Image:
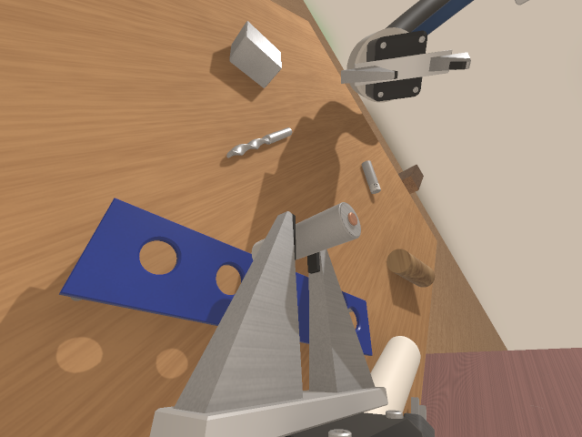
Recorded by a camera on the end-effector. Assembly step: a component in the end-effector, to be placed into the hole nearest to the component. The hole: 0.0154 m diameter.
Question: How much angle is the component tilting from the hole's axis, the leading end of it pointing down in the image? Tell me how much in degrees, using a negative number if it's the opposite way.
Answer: -2.0
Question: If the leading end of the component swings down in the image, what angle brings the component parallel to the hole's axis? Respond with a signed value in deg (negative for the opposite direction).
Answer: 2.0
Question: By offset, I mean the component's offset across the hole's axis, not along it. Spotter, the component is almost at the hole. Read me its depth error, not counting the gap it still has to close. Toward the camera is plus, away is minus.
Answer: -10.5 mm
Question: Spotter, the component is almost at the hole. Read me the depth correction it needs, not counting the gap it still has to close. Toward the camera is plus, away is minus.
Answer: +10.5 mm
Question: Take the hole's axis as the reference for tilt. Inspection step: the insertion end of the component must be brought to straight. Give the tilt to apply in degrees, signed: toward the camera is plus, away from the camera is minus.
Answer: -1.9°
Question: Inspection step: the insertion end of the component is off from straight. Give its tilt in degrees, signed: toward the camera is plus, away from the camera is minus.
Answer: 1.9°
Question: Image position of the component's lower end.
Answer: [262, 255]
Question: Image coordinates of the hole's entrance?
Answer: [231, 278]
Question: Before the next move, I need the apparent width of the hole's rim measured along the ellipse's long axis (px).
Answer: 31 px
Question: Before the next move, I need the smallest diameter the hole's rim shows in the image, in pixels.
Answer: 27 px
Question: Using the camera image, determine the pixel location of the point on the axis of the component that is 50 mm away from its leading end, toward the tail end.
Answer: [351, 219]
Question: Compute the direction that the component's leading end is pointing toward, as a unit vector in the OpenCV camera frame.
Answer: [-0.72, 0.35, 0.60]
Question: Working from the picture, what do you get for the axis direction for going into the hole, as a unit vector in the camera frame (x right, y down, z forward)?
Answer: [-0.68, 0.38, 0.62]
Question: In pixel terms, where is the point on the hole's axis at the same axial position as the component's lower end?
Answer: [250, 270]
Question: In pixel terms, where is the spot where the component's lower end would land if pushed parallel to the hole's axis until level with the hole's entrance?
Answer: [244, 264]
